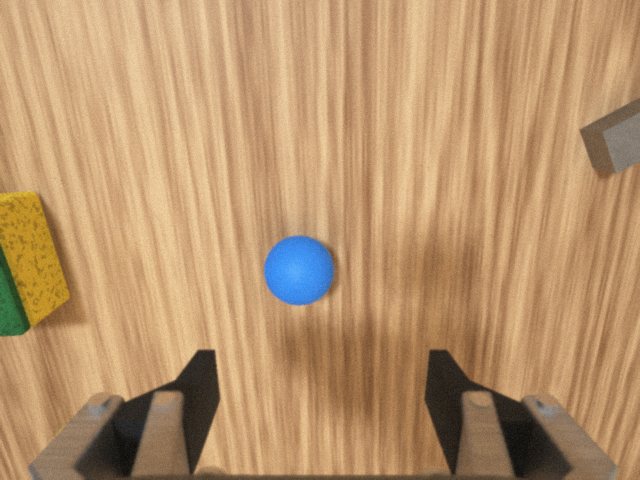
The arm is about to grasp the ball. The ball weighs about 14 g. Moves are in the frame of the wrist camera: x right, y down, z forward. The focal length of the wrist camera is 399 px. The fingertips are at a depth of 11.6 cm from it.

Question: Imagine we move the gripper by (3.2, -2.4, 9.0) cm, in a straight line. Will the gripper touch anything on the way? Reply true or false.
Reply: true

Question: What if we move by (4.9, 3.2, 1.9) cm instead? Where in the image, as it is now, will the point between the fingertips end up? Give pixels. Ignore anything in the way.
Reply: (466, 449)

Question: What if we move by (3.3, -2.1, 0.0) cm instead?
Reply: (434, 304)

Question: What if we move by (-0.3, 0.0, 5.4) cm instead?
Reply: (315, 332)

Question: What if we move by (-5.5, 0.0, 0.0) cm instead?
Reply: (134, 375)
